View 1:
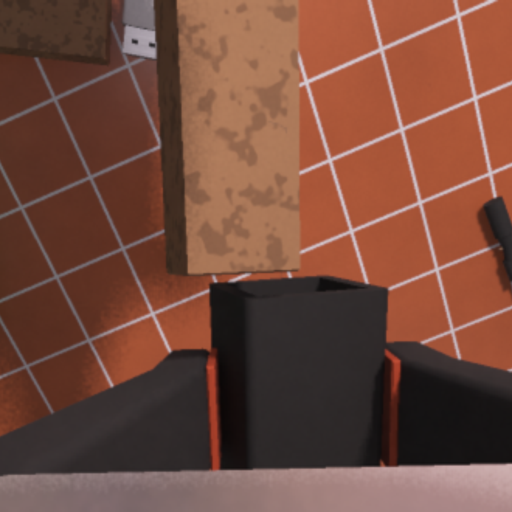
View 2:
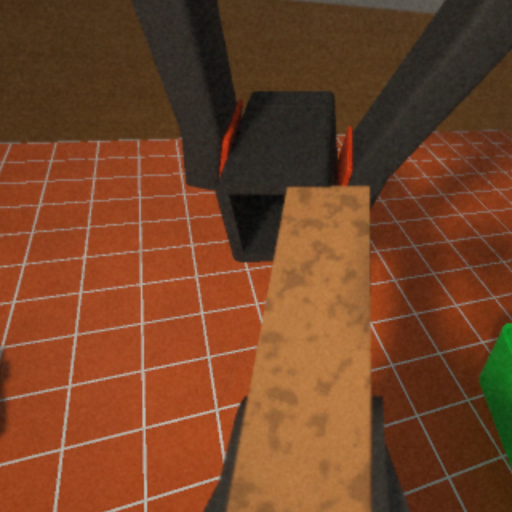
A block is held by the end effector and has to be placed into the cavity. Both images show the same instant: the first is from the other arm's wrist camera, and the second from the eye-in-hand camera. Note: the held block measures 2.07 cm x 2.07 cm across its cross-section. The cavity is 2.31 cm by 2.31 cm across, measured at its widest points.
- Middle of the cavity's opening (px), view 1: (291, 285)
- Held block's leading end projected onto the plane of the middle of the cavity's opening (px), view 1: (229, 295)
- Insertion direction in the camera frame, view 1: [0.04, 0.96, 0.26]
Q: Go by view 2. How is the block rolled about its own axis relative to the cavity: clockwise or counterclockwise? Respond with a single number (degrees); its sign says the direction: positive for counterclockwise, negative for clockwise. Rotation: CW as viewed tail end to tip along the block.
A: 1
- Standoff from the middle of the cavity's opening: 4.4 mm
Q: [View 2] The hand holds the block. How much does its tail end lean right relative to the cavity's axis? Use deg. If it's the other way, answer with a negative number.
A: 0
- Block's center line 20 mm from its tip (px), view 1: (225, 164)
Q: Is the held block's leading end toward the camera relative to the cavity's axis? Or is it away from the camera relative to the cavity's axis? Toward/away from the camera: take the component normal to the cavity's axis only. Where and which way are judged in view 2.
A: Toward
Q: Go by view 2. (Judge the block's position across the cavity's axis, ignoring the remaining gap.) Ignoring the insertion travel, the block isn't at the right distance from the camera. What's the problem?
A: It's too close to the camera.
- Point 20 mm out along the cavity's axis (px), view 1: (291, 188)
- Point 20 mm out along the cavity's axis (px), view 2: (266, 279)
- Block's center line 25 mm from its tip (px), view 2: (325, 291)
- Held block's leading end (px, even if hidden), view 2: (331, 214)
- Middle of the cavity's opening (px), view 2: (277, 225)
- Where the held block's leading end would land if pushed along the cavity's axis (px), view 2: (332, 204)
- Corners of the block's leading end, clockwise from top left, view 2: (289, 187), (367, 186), (368, 238), (298, 239)
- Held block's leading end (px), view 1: (228, 273)
